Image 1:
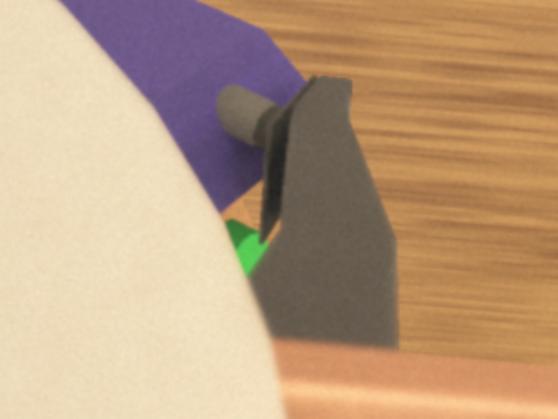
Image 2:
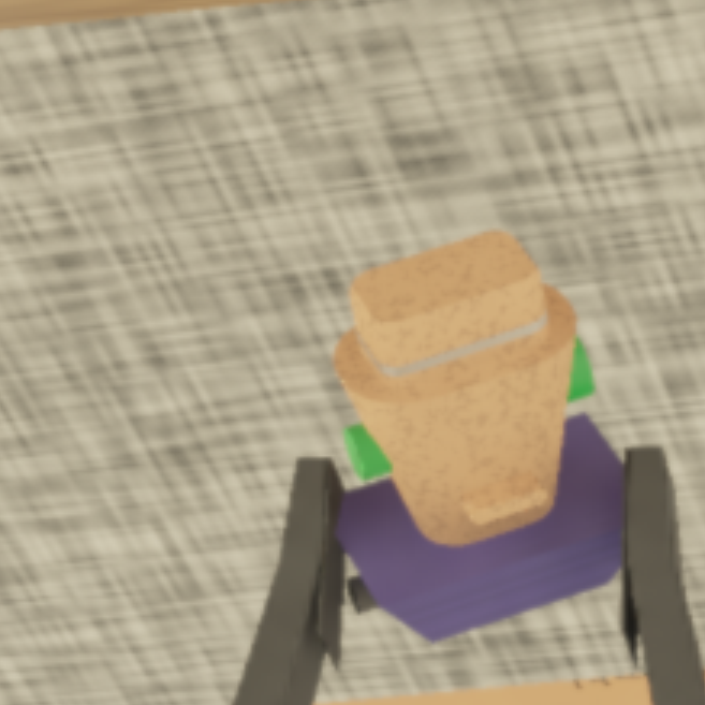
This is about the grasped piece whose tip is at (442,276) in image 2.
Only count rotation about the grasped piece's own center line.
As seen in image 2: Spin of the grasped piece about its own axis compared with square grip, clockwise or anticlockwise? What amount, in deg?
anticlockwise, 27°
